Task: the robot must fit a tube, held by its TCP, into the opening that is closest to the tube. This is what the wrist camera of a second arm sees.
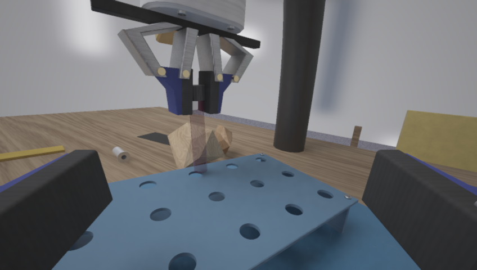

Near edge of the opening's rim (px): [195, 177]

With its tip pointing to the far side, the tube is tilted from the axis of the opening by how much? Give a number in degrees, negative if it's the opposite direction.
2

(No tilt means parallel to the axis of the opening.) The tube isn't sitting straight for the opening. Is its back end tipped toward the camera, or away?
Toward
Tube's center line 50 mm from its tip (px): [196, 112]
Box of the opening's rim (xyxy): [188, 171, 202, 177]
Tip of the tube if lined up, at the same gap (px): [195, 171]
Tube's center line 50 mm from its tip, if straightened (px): [202, 112]

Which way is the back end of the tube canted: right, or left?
It's canted left.
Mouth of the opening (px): [195, 174]
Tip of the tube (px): [200, 170]

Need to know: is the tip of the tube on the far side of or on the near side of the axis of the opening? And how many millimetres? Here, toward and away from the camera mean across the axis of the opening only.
Far side, 1.7 mm
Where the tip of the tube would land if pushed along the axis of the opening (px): [200, 173]
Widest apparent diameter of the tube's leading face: 12 px
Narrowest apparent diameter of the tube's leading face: 6 px
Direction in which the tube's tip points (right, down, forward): [0.00, 0.95, 0.31]
